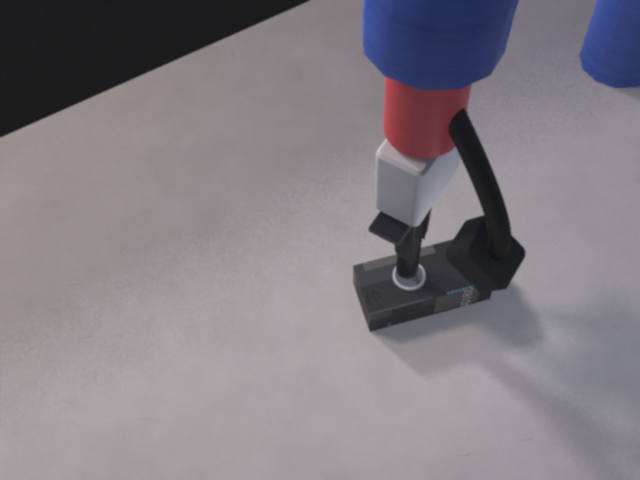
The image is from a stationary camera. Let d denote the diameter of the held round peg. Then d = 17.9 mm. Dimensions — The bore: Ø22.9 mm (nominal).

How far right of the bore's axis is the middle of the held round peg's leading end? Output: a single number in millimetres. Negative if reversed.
-2.2
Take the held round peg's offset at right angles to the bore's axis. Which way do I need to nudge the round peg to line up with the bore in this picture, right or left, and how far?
Right, 2.2 mm
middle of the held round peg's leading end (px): (407, 268)
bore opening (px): (409, 274)
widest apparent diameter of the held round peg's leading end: 23 px
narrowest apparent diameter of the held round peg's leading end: 19 px
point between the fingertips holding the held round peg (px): (410, 244)
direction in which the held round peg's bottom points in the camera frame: [0.05, 0.52, 0.85]
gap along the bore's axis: 7.6 mm
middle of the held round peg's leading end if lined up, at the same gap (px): (409, 270)
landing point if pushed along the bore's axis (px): (406, 273)
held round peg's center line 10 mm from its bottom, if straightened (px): (407, 262)
